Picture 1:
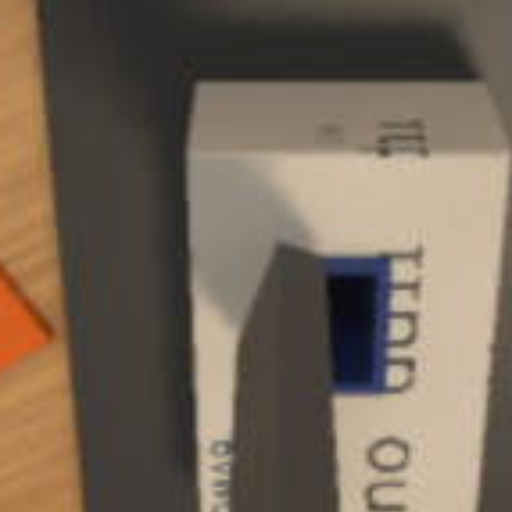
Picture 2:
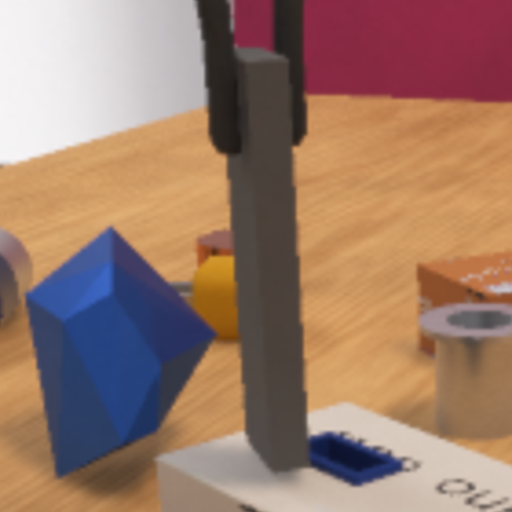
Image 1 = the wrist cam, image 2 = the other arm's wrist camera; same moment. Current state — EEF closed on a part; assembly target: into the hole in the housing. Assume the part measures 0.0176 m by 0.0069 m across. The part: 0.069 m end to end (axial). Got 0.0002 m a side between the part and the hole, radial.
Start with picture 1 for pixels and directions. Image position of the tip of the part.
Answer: (279, 300)
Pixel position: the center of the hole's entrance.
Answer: (350, 330)
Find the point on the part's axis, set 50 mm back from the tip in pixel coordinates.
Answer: (279, 504)
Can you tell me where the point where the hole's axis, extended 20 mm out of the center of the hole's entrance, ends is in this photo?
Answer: (356, 402)
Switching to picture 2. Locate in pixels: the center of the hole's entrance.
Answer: (342, 453)
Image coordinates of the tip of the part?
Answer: (277, 454)
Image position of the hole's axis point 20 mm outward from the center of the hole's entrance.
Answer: (337, 346)
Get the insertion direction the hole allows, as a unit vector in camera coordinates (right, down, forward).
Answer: [0.01, 0.92, 0.40]
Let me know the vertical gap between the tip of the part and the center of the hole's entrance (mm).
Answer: 1.1 mm
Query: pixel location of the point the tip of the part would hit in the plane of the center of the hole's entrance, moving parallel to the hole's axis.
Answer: (277, 460)
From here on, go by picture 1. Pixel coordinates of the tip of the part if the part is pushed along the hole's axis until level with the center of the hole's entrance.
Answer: (279, 297)
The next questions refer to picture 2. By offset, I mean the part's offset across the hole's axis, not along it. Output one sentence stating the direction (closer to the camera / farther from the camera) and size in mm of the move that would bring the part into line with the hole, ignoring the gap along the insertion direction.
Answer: Move it 1.6 mm farther from the camera.
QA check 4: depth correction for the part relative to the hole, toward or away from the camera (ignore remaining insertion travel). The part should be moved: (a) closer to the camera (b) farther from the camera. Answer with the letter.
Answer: b
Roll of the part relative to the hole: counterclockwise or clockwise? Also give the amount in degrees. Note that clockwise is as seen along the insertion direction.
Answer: clockwise, 20°
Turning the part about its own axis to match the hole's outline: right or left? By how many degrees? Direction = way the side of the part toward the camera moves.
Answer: right, 20°
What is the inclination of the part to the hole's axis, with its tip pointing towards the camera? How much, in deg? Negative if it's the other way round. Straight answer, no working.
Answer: 0
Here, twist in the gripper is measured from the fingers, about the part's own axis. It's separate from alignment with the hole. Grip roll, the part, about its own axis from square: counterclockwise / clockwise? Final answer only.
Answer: clockwise
